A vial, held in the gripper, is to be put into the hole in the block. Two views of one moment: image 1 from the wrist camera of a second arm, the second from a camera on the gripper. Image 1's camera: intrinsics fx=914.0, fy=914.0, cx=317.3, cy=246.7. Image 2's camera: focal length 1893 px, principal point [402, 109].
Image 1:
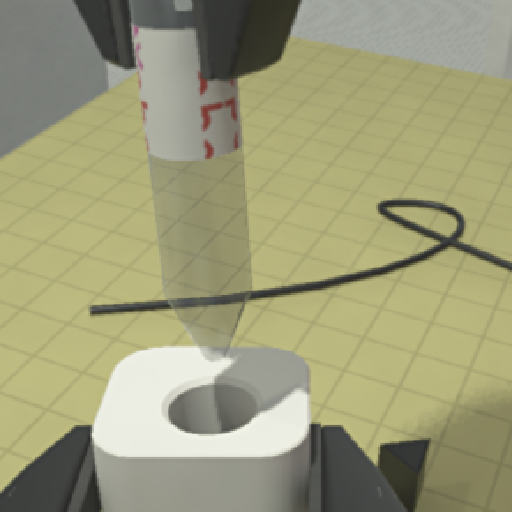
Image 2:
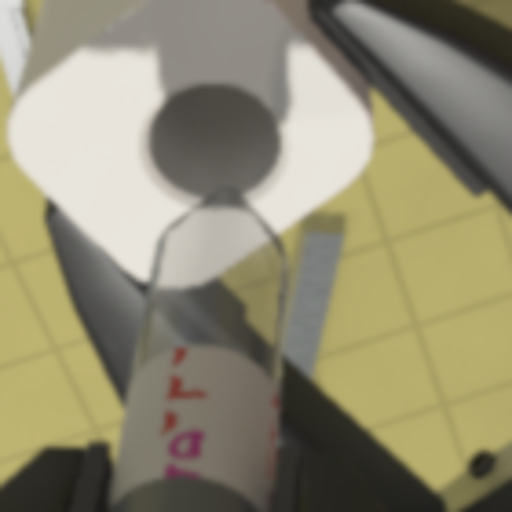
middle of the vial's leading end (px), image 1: [214, 355]
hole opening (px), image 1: [212, 404]
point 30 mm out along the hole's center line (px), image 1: [203, 255]
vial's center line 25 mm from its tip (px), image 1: [202, 224]
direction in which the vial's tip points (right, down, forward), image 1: [0.03, 0.91, 0.42]
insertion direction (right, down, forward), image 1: [0.00, 0.90, 0.43]
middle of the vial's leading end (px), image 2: [228, 200]
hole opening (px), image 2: [214, 146]
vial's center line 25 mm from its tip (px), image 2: [212, 325]
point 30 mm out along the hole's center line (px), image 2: [202, 283]
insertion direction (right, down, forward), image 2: [-0.05, -0.47, 0.88]
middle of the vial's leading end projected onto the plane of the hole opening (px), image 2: [231, 151]
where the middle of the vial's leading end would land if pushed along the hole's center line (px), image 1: [218, 410]
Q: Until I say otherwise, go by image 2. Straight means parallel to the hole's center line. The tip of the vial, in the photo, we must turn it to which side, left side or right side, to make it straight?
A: left
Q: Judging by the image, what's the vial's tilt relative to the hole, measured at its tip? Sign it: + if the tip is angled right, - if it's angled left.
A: 2°
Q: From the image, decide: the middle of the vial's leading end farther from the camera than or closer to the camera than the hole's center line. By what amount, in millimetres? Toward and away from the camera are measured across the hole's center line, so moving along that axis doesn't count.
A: 1 mm farther
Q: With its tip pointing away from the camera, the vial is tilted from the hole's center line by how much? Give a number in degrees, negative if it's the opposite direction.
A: -1
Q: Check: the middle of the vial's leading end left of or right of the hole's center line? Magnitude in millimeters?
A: 2 mm right
